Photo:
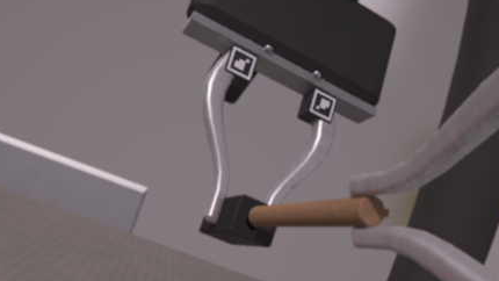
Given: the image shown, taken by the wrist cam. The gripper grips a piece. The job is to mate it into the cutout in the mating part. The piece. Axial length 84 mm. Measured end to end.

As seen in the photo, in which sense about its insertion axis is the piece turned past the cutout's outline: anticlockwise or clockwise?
anticlockwise
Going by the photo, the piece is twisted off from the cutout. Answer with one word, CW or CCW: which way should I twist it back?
CW
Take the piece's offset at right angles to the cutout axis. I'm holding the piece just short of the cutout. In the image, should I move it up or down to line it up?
down
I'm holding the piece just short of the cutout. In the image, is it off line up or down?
up
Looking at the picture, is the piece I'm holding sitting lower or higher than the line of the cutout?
higher
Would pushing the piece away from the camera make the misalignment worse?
No
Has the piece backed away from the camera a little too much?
No
